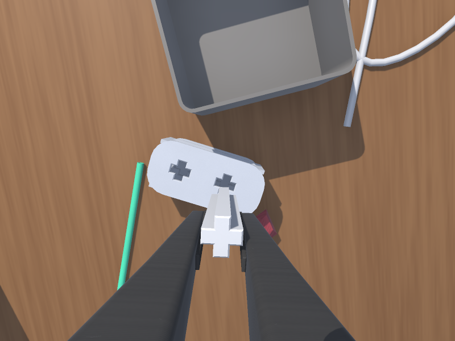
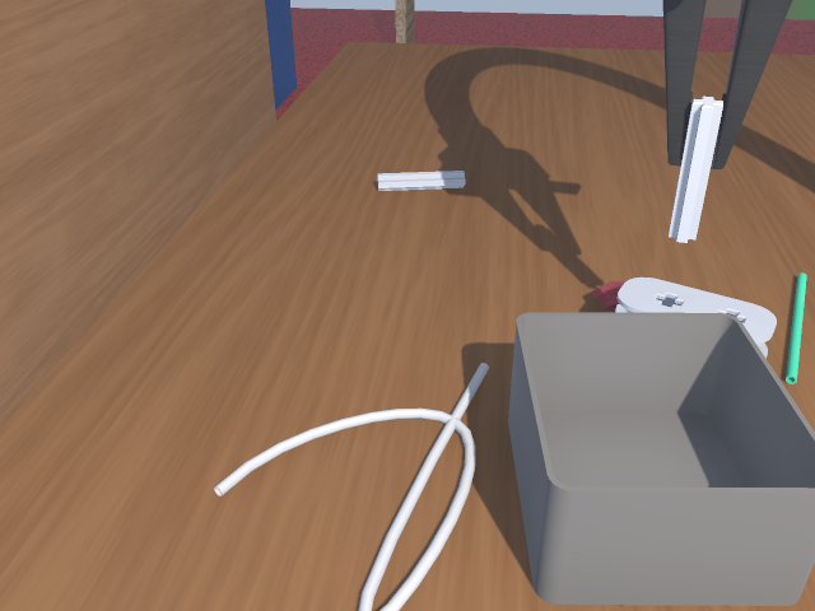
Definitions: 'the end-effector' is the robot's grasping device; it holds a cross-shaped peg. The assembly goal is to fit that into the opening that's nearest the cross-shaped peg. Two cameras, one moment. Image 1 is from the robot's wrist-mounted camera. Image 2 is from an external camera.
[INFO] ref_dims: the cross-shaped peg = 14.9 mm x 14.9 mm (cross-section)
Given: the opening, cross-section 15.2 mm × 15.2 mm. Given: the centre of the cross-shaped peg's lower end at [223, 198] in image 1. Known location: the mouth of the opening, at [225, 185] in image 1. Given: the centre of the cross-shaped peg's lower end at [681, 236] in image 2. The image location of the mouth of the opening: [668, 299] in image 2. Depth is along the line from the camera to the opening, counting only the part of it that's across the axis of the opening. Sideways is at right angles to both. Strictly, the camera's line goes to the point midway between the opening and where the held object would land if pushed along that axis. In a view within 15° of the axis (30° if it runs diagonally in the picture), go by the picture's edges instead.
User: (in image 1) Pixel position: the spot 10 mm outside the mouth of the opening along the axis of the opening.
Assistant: [224, 187]
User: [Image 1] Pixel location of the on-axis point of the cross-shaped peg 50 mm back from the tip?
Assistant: [222, 217]
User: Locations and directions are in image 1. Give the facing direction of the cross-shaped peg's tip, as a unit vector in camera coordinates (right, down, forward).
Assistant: [0.00, -0.08, 1.00]
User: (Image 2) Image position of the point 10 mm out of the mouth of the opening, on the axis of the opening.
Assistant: [671, 285]
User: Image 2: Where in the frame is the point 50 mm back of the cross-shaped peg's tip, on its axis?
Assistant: [697, 156]
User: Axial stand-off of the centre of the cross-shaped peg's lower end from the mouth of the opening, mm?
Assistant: 42.3 mm
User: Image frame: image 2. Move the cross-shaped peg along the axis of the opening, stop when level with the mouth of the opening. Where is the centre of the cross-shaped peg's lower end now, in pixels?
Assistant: [669, 299]
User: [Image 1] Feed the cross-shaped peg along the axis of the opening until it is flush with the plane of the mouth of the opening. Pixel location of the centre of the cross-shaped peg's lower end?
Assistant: [225, 185]
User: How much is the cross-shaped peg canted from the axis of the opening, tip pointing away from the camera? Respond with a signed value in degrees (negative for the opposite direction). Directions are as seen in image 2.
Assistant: 5.1
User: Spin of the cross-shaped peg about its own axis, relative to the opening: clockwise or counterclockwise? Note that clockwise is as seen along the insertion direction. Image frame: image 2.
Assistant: Counterclockwise
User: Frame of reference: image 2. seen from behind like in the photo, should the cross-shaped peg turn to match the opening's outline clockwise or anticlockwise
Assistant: clockwise
